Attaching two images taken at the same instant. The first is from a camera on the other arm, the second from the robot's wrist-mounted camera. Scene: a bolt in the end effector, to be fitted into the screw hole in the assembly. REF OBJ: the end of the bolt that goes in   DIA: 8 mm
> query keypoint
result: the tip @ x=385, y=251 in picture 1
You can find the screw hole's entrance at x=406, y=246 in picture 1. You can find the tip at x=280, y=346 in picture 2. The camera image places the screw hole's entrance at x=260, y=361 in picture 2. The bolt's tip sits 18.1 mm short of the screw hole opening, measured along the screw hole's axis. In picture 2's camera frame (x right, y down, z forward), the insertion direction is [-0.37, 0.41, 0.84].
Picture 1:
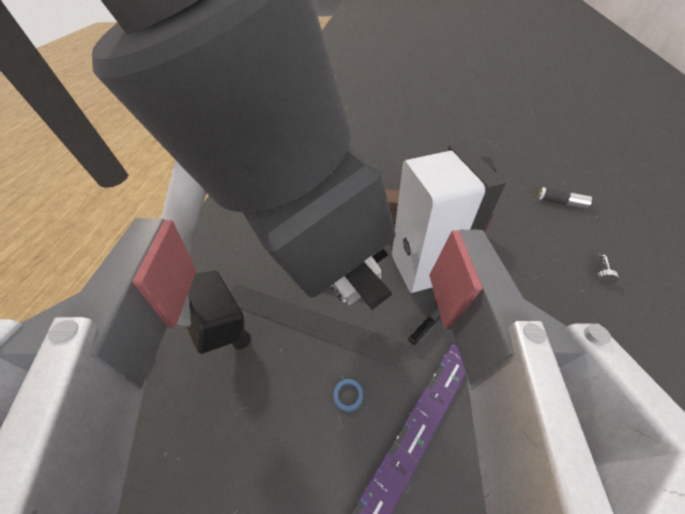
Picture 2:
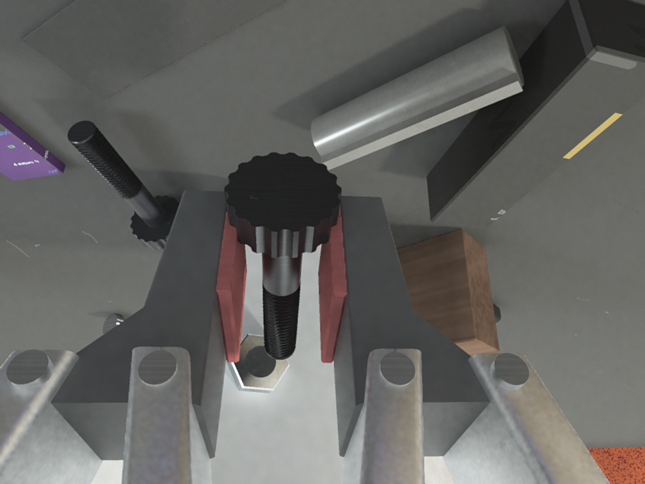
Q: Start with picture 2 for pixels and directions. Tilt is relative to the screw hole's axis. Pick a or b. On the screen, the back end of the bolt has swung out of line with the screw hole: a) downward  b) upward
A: b
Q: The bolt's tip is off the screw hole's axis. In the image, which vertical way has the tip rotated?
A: Down
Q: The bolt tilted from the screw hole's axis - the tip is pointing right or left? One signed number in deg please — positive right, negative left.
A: +16
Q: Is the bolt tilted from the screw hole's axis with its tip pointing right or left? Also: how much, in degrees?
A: right, 16 deg
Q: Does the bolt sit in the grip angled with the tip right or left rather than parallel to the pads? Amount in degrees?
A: 0 deg
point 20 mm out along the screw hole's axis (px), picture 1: x=383, y=252
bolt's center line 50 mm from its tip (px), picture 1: x=335, y=288
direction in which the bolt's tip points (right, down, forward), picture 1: [0.80, -0.59, 0.10]
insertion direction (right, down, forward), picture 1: [0.96, -0.24, 0.12]
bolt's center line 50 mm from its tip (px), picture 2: x=283, y=201
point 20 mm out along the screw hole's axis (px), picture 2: x=281, y=344
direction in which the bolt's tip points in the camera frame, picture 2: [-0.08, 0.65, 0.76]
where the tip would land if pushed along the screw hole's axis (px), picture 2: x=261, y=361
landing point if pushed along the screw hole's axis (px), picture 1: x=406, y=246
